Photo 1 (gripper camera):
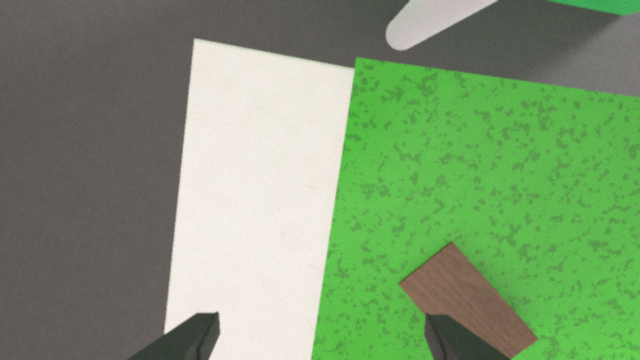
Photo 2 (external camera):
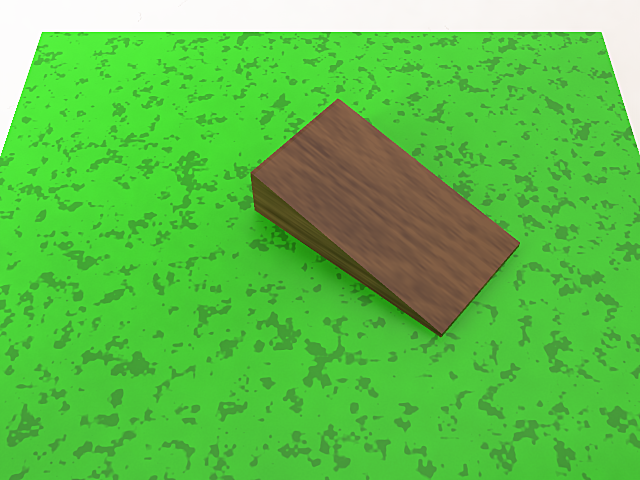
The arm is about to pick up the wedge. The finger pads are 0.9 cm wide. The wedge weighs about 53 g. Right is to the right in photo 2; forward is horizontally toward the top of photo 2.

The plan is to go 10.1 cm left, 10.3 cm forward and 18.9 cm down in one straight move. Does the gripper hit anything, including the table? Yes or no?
Yes
